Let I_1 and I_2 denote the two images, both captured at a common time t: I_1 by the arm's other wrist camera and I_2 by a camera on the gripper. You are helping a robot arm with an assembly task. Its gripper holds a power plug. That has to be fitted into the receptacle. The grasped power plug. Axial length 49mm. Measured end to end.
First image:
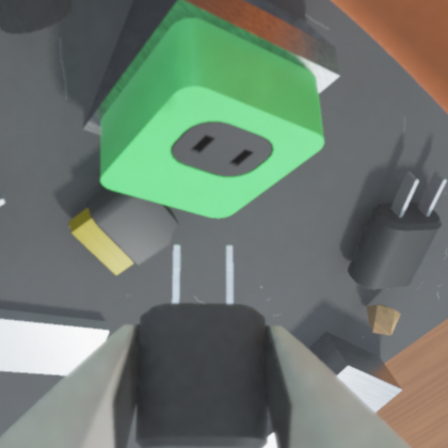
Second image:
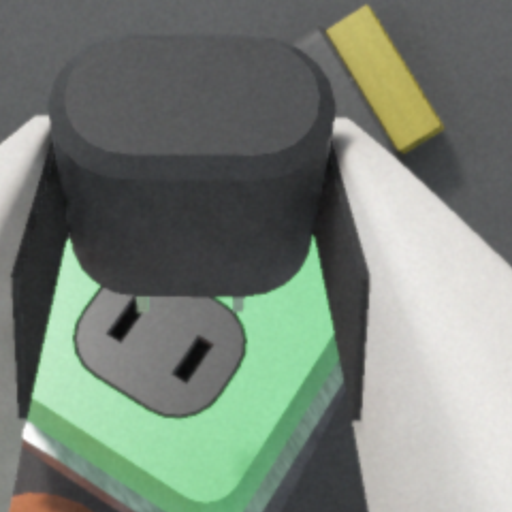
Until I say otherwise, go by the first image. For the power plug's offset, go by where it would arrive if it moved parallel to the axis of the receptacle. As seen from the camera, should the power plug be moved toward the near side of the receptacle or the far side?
far
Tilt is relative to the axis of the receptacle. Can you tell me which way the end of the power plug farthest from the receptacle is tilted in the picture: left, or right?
Left
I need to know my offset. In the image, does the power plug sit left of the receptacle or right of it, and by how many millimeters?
Left of it, 6.3 mm
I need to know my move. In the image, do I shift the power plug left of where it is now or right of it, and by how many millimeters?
Right of it, 6.3 mm
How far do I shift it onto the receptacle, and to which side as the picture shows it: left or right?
6.3 mm to the right
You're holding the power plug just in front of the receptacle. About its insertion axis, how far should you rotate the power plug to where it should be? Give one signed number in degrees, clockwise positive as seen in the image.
+33°
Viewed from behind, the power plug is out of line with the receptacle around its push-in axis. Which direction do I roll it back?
Clockwise
